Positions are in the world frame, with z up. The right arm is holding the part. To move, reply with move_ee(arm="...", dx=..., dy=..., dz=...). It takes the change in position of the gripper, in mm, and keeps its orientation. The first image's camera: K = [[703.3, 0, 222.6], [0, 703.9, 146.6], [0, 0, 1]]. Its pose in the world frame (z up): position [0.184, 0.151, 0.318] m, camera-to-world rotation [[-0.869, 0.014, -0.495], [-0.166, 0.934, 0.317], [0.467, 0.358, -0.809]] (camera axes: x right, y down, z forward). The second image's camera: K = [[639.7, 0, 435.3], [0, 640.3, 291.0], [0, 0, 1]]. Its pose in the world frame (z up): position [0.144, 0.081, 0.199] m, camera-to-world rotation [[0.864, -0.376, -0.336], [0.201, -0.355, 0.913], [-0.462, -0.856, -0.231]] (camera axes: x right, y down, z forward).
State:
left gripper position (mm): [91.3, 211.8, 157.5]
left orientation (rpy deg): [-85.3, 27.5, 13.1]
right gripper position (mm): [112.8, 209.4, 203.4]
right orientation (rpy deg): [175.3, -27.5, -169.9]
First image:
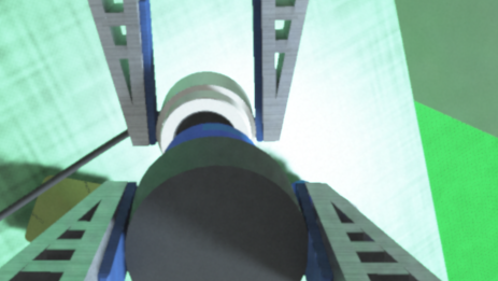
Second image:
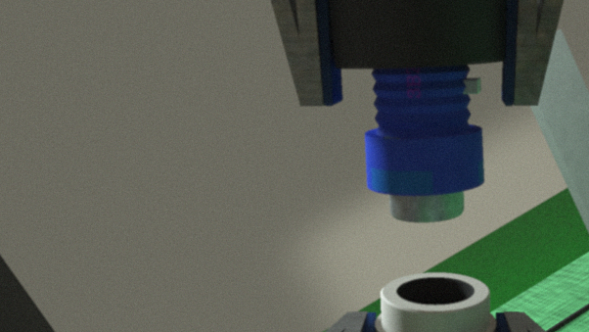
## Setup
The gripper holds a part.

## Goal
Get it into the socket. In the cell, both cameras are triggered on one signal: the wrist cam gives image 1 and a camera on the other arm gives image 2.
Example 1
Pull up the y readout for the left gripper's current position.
211.8
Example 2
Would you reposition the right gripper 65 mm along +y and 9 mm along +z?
move_ee(arm="right", dx=0.0, dy=65.0, dz=9.0)
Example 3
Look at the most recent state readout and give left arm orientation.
[-85.3, 27.5, 13.1]
